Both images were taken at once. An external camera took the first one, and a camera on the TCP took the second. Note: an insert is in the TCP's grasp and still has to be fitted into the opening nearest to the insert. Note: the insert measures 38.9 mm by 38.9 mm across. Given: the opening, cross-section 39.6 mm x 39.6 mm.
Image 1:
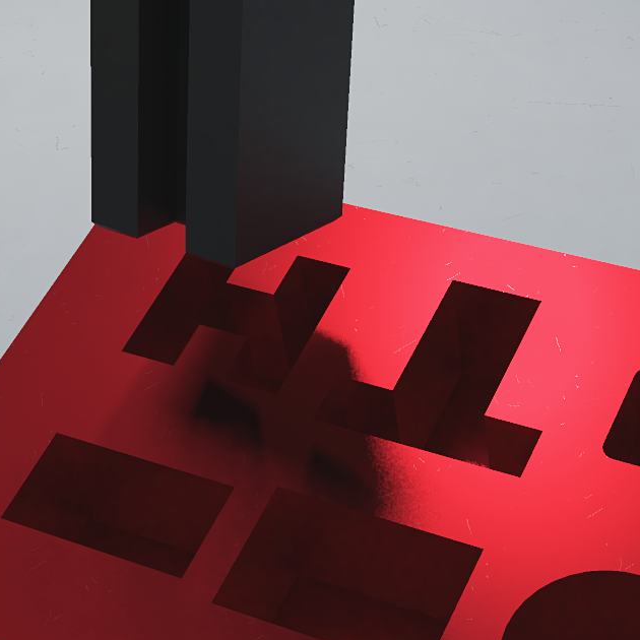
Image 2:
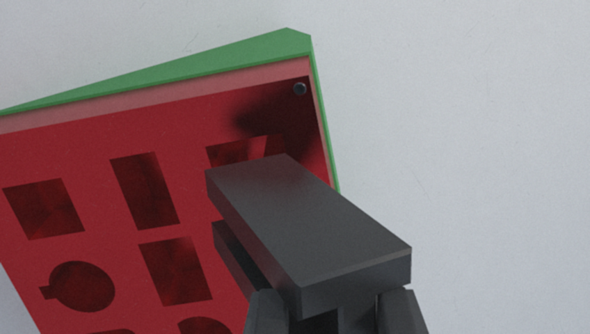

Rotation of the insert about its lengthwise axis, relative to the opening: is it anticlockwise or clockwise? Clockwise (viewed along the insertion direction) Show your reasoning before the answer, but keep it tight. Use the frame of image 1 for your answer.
Across its tip, its midline runs from (153, 204) to (285, 244)
Matched to the opening, that would run from (145, 208) to (292, 240)
So it's rolled about 9° clockwise
So: clockwise
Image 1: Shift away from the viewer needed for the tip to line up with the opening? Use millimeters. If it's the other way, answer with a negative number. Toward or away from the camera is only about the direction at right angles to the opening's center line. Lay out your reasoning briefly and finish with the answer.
Image 1: tip at (217, 224), opening at (236, 309)
Image 2: tip at (248, 199), opening at (252, 174)
Let g be the gap along the axis, d the offset away from image 1's camera, and s the offset to the right in image 1
s ≈ 0.3 mm
In image 1 it looks 19.1 mm out along the axis: 0.69 g + 0.73 d = 19.1
In image 2 it looks 11.8 mm out along the axis: 0.47 g - 0.77 d + 0.44 s = 11.8
Solving: g = 26.6 mm, d = 1.1 mm
So: -1.1
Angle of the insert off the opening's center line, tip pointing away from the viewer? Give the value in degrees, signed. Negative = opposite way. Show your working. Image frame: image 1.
If it were straight, the insert would be seen about 46° from end-on
It's seen about 69° from end-on
Its tail end leans 69 - 46 = 23° away from the viewer, so its tip points toward the viewer
So: -23
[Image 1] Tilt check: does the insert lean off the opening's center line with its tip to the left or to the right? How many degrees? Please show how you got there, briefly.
Tip at (217, 224)
30 mm back along its center line: (221, 90)
If it were straight, that would be at (193, 121)
The difference has a component of 34.7 px to the right
At about 4.8 px/mm, that's 34.7 / 4.8 = 7.2 mm
Its tail end leans asin(7.2 / 30) = 14° that way, so its tip points to the left
So: left, 14 degrees
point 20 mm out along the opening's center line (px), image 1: (222, 248)
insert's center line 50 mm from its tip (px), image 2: (291, 246)
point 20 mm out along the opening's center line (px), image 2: (248, 193)
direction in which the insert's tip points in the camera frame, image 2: [-0.40, -0.31, 0.86]
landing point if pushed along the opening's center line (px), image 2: (254, 173)
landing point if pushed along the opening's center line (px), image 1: (237, 305)
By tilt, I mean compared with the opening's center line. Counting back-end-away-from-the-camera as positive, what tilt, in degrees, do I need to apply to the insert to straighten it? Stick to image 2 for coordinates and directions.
12 degrees
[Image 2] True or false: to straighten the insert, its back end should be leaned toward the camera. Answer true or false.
false
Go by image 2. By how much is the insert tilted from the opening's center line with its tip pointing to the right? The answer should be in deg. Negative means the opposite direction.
-23
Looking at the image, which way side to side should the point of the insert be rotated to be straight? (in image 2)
Right
